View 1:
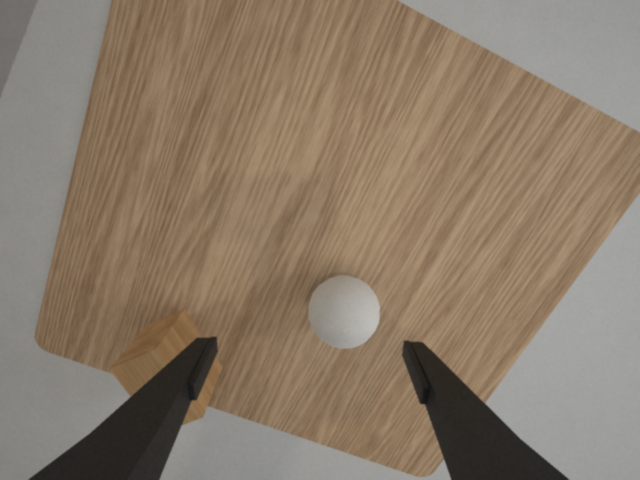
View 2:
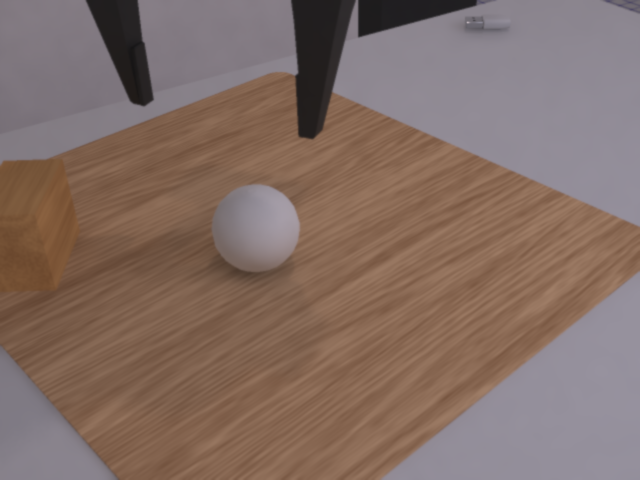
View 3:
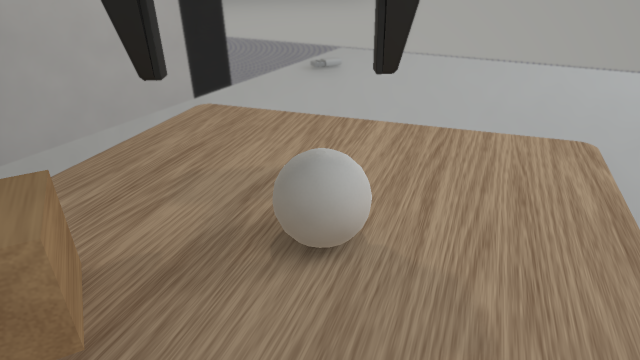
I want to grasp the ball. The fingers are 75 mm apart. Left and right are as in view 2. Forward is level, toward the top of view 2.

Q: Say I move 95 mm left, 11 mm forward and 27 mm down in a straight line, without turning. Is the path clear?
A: Yes.
